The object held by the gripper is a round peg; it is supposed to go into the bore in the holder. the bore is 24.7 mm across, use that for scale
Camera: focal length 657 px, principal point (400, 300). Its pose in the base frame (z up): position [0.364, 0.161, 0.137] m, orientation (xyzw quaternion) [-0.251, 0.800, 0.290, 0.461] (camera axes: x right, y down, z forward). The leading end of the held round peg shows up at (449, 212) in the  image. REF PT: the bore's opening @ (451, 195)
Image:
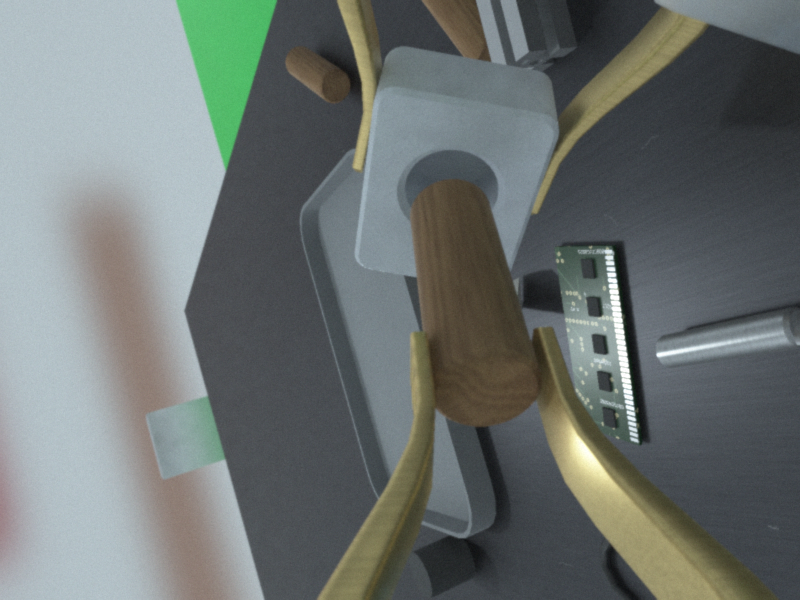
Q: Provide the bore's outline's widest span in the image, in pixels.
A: 94 px
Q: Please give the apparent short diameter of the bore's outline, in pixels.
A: 78 px
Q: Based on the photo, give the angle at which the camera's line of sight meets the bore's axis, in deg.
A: 35°
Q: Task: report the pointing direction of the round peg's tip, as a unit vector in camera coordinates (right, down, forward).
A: [-0.05, -0.63, 0.77]
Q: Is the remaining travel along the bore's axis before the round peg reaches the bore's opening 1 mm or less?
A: No
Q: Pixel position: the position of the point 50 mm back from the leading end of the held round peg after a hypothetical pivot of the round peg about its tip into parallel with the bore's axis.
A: (438, 371)
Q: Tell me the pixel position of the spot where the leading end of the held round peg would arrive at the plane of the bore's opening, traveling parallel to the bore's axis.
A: (452, 181)
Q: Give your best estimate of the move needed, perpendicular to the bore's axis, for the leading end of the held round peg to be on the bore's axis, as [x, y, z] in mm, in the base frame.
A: [-0.3, 4.3, -0.5]
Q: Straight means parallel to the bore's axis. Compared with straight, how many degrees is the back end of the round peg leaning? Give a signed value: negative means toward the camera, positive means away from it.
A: -5°
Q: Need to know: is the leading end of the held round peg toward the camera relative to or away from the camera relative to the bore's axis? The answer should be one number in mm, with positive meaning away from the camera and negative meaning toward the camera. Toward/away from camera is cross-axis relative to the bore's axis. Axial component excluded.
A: -4.3
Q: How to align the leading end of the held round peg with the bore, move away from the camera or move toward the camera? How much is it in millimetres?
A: Away, 4.3 mm
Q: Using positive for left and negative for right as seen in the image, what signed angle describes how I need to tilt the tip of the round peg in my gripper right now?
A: -8°
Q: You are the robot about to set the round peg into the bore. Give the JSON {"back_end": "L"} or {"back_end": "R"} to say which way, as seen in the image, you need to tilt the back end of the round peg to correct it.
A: {"back_end": "L"}
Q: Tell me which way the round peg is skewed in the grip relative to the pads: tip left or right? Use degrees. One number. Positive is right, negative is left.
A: 0
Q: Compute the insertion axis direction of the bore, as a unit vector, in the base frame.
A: [0.84, 0.00, -0.54]
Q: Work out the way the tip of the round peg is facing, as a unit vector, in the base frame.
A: [0.90, 0.10, -0.42]
